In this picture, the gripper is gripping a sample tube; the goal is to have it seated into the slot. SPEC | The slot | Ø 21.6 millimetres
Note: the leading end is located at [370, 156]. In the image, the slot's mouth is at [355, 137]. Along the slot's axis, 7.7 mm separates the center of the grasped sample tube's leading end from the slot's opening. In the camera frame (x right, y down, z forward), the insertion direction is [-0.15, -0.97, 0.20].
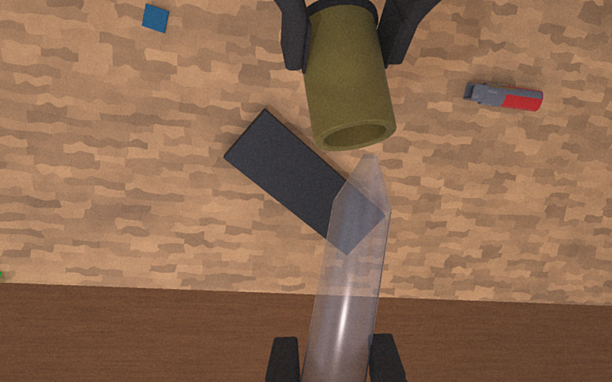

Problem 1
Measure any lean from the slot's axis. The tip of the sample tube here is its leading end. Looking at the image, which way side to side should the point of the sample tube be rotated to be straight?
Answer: Left
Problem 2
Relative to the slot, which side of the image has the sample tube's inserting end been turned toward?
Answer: Right
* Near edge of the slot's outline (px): [352, 127]
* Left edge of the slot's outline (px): [324, 143]
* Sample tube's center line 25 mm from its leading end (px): [358, 228]
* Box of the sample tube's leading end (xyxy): [363, 153, 378, 158]
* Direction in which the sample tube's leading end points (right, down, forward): [0.19, -0.96, 0.19]
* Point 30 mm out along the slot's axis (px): [370, 222]
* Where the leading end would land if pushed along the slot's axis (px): [366, 134]
